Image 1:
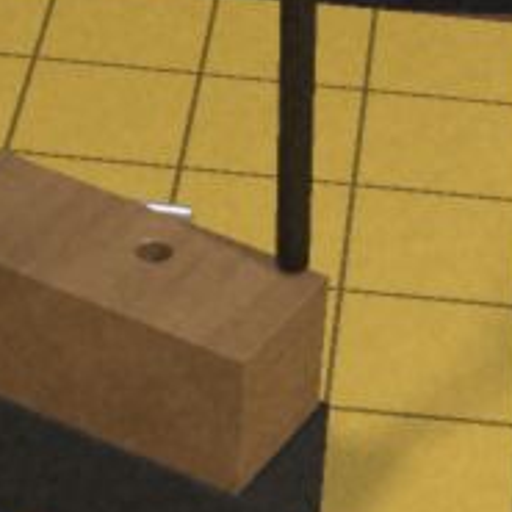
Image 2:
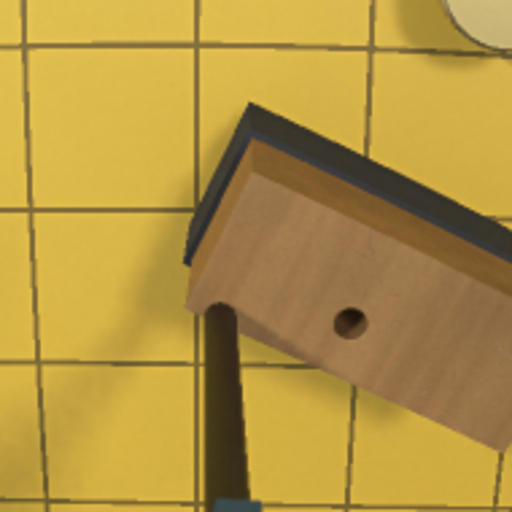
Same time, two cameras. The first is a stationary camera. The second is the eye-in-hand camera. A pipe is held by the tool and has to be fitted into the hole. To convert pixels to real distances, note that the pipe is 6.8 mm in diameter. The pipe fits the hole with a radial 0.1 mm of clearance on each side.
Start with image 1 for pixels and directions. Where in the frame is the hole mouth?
[154, 250]

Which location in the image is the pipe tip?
[292, 262]

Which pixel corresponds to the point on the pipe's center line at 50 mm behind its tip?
[297, 46]

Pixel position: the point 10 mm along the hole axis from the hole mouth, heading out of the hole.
[156, 208]

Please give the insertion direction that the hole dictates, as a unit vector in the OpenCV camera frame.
[-0.09, 0.83, 0.55]

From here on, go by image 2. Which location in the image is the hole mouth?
[350, 324]

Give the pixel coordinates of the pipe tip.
[220, 318]

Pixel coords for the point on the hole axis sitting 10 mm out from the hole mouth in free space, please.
[354, 342]

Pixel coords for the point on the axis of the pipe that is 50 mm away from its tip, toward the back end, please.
[223, 415]

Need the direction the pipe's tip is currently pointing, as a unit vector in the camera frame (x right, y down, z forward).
[-0.02, -0.44, 0.90]

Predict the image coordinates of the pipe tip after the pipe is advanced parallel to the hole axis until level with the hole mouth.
[220, 315]

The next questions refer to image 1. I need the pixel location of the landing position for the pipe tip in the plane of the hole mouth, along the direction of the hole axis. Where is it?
[292, 268]

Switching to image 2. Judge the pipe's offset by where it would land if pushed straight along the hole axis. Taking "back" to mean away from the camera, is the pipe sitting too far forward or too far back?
too far forward

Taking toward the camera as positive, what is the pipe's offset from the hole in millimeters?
3.9 mm

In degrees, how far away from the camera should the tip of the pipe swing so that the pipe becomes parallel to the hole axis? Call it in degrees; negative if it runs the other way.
-1

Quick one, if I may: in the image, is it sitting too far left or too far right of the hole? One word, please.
left

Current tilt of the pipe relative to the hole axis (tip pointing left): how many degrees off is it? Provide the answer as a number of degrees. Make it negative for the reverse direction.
2

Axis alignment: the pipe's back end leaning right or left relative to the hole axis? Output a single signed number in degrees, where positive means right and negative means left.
2
